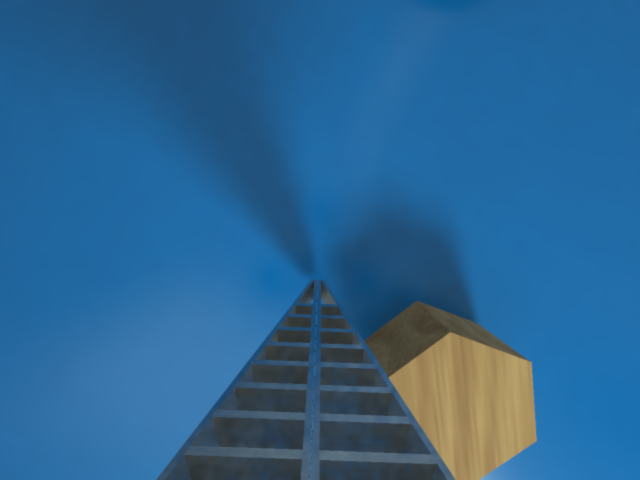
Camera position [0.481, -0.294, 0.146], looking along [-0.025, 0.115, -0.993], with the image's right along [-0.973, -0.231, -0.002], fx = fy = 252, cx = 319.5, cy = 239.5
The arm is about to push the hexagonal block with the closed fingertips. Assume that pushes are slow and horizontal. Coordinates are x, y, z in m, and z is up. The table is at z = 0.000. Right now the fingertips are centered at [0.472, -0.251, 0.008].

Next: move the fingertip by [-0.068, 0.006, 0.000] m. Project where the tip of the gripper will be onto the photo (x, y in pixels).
[430, 324]

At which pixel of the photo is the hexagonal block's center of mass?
[439, 384]

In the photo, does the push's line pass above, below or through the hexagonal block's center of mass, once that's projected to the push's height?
Above it

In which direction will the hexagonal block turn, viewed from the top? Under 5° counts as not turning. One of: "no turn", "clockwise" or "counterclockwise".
clockwise

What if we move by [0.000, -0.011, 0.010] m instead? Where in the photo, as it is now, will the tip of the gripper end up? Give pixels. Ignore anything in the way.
[321, 274]

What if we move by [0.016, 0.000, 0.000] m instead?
[289, 281]

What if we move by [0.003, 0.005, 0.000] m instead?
[310, 296]

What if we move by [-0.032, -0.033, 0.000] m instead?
[387, 244]

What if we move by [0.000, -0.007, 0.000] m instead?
[320, 276]
